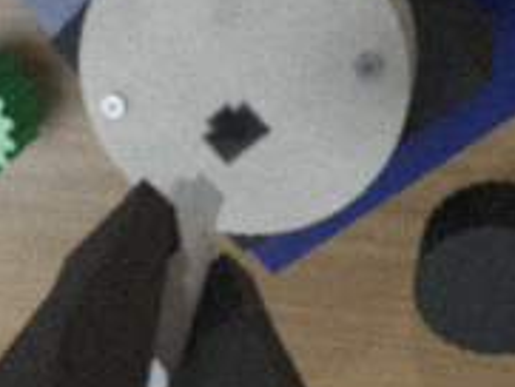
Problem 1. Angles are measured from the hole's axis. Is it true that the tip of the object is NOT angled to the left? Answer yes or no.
no
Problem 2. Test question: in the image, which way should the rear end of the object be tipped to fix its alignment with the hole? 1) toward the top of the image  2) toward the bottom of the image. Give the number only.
1
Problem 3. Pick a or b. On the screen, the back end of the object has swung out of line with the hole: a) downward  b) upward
a
